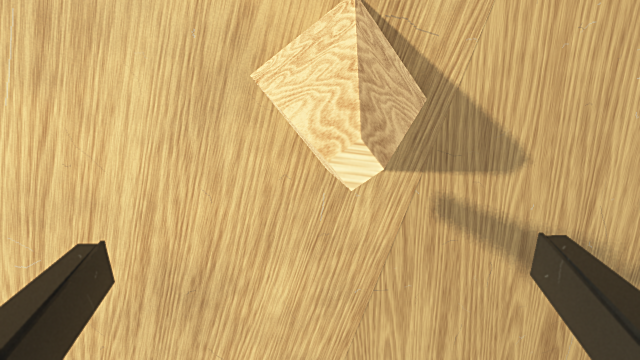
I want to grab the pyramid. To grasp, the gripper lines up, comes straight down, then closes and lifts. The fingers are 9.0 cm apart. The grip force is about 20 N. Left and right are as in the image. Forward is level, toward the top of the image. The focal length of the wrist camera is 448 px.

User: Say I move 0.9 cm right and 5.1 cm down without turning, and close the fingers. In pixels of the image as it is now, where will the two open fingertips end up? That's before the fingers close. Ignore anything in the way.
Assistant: (206, 168) and (490, 163)

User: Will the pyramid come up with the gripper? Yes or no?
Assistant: No

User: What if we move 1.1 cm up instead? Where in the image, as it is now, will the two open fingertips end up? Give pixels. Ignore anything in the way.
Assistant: (85, 295) and (559, 286)
